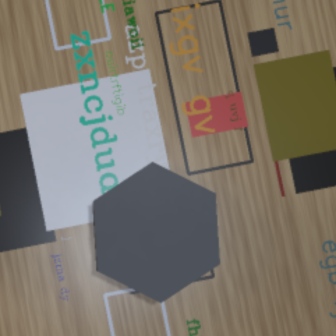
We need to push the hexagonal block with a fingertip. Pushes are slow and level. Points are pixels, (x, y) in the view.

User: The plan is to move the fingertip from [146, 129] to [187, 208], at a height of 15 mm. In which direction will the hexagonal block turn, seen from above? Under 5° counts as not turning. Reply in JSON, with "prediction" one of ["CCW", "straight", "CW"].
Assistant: {"prediction": "CW"}
